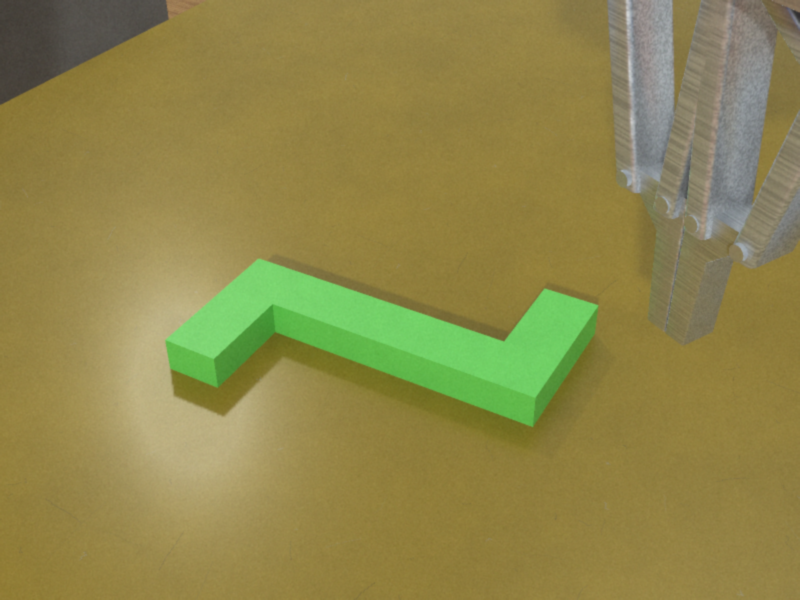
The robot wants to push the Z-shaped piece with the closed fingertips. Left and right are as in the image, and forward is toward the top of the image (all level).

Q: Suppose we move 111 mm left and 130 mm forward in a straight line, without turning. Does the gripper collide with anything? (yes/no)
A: no
